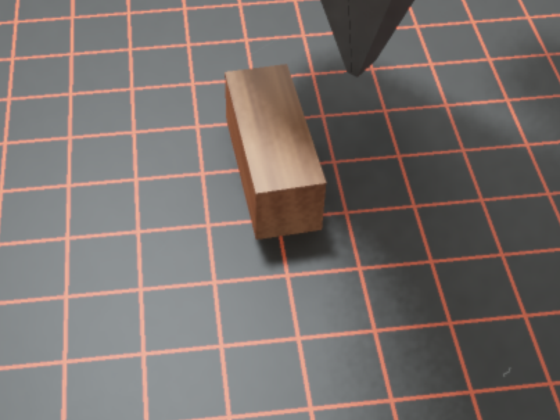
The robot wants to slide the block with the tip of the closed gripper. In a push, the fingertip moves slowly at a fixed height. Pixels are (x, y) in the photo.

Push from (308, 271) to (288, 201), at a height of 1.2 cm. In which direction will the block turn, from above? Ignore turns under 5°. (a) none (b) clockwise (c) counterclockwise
a
